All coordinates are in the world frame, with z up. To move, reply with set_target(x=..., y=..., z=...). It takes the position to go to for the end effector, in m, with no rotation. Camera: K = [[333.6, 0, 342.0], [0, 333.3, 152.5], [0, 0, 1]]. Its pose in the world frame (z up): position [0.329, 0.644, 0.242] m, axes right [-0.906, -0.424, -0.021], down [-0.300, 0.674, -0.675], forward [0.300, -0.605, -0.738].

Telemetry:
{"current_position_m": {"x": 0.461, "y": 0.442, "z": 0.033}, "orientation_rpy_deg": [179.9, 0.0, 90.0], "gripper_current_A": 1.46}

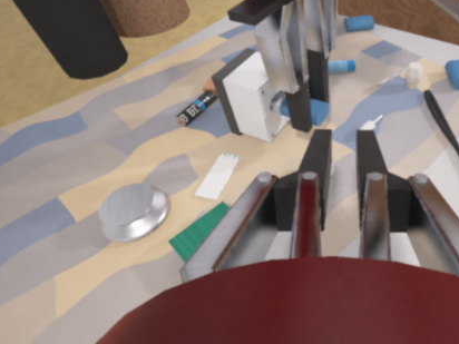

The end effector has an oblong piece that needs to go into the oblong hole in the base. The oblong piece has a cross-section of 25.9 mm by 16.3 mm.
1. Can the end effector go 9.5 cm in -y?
set_target(x=0.461, y=0.347, z=0.033)
